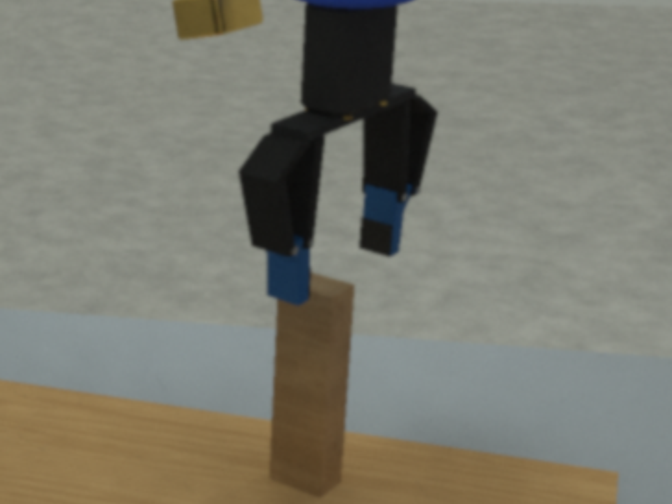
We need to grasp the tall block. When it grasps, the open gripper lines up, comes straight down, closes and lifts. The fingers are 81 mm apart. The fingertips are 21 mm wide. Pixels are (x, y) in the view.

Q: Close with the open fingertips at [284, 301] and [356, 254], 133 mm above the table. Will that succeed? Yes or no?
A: No
